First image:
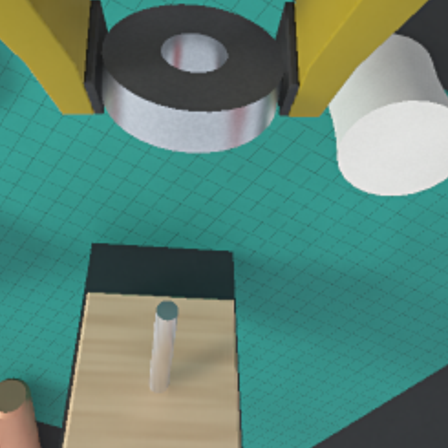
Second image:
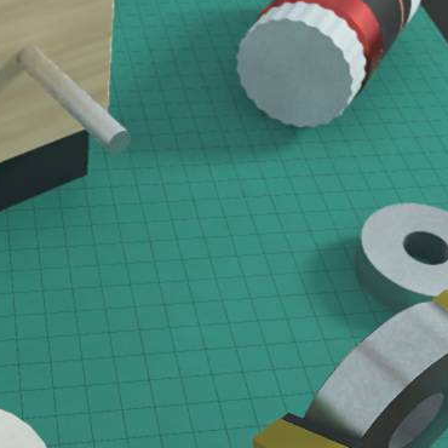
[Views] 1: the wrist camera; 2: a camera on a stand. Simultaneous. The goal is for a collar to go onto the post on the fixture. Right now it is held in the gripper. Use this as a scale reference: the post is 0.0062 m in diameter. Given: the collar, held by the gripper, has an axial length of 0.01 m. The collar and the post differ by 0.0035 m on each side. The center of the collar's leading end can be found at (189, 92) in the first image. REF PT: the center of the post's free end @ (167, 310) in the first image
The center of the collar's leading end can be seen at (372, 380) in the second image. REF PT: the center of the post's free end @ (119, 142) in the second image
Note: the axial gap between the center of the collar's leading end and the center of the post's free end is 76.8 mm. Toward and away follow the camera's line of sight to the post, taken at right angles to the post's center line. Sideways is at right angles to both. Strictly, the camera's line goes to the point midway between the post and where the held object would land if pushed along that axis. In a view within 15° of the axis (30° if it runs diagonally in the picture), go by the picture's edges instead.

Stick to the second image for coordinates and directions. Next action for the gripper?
It's lined up and straight, so guide it straight on.
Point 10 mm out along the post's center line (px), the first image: (170, 288)
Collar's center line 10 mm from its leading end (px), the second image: (415, 421)
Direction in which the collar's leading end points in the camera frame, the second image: [-0.58, -0.55, 0.60]
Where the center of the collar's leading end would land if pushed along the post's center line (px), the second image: (121, 144)
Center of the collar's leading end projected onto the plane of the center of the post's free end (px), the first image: (165, 307)
